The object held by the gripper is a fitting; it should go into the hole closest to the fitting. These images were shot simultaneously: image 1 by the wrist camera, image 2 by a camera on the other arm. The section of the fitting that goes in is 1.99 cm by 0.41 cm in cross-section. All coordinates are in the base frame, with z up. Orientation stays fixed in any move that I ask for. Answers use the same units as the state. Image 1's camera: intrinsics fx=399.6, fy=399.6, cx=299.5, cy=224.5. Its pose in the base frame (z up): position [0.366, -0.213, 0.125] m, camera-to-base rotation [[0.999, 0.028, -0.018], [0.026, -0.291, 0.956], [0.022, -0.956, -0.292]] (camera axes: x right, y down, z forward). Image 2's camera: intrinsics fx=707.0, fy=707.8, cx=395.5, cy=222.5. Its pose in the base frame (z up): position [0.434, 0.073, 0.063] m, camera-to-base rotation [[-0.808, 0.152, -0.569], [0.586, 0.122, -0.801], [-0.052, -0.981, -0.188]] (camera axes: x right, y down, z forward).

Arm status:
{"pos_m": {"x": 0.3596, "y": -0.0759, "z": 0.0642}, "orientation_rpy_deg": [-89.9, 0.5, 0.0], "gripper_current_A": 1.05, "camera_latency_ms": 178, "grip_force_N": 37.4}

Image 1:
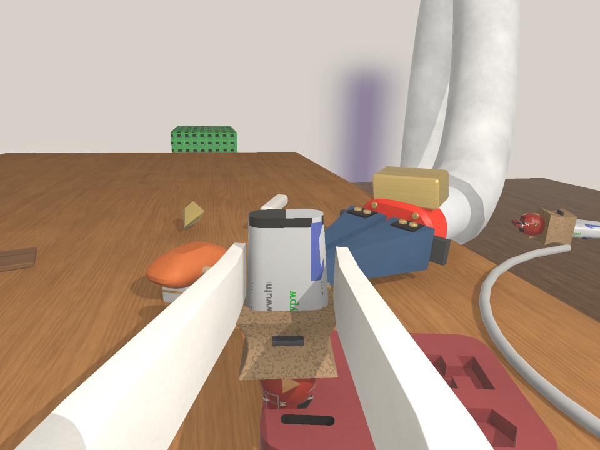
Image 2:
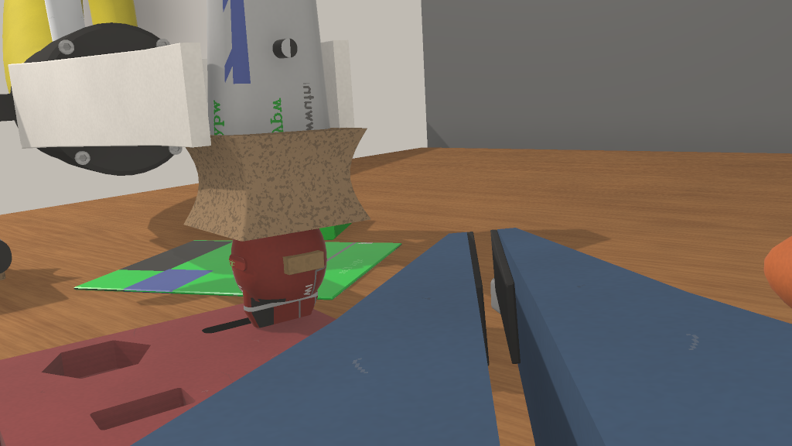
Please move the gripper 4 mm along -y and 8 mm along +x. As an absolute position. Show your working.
Now at {"x": 0.3596, "y": -0.0759, "z": 0.0642}
Move by {"x": 0.0080, "y": -0.0040, "z": 0.0000}
x: 0.3596 + 0.0080 = 0.3676
y: -0.0759 - 0.0040 = -0.0799
z: 0.0642 + 0.0000 = 0.0642
Final answer: {"x": 0.3676, "y": -0.0799, "z": 0.0642}

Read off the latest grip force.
37.4 N

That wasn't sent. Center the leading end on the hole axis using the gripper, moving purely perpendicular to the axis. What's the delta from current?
{"x": 0.0078, "y": -0.0065, "z": 0.0000}
